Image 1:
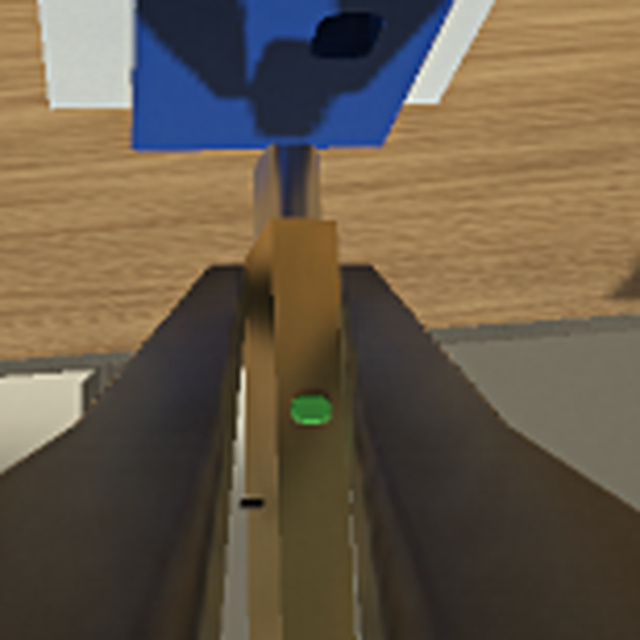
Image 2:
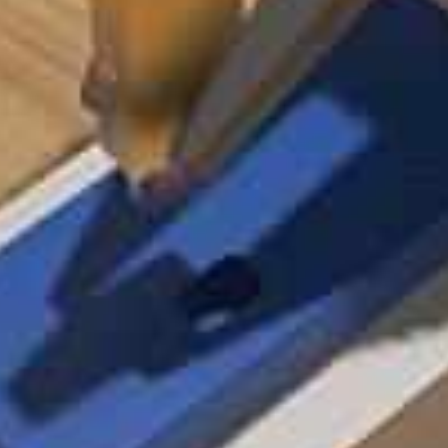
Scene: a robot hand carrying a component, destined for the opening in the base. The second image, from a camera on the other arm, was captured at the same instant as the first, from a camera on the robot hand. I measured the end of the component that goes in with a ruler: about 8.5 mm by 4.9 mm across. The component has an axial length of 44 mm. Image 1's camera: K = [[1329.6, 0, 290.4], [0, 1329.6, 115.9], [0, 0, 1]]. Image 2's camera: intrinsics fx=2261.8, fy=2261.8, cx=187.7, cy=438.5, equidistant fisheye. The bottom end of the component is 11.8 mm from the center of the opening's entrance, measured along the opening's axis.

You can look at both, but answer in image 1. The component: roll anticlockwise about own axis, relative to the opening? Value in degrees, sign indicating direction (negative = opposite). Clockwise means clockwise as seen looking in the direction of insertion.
-6
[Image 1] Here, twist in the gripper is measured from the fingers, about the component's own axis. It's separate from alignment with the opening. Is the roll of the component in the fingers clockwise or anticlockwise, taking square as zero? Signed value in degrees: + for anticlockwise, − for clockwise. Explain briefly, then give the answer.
Across its tip, its midline runs from [259, 158] to [310, 161]
Square in the fingers, that would run from [259, 160] to [310, 159]
So it's rolled about 13° clockwise
=> -13
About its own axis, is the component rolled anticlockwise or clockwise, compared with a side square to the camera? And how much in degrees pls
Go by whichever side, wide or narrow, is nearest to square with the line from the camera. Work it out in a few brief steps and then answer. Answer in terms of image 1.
Across its tip, its midline runs from [259, 158] to [310, 161]
Square to the camera, that would run from [259, 160] to [310, 159]
So it's rolled about 13° clockwise
=> Clockwise, 13°
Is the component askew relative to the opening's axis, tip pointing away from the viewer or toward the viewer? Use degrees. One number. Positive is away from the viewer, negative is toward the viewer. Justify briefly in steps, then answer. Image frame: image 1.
If it were straight, the component would be seen about 69° from end-on
It's seen about 69° from end-on
Its tail end leans 69 - 69 = 0°
=> 0
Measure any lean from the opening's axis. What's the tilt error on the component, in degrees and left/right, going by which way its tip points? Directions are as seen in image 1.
2° right
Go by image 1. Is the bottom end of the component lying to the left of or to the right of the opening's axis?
Left
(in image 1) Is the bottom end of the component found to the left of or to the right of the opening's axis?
Left
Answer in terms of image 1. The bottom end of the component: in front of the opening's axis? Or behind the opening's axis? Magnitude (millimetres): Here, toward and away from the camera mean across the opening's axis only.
In front, 0.5 mm
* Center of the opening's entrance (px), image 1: [346, 37]
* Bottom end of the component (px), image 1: [285, 159]
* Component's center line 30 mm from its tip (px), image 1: [295, 507]
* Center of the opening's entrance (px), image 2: [220, 290]
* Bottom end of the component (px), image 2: [173, 184]
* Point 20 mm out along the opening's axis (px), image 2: [224, 168]
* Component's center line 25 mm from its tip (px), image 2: [167, 7]
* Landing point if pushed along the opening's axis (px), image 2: [172, 255]
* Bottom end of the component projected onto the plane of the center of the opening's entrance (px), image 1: [276, 41]
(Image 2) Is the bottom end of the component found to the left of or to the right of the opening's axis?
Left
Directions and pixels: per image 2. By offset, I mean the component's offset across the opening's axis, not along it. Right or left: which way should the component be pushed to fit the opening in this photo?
It should be pushed to the right.
